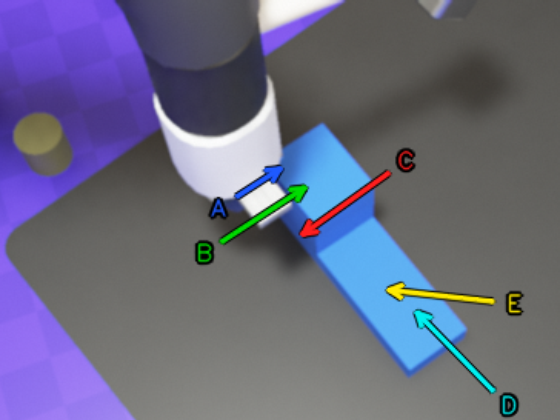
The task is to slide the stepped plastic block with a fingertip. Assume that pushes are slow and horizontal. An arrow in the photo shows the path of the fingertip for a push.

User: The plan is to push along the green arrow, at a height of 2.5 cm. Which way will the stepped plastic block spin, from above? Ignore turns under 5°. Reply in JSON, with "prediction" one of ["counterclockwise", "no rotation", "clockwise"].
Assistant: {"prediction": "clockwise"}
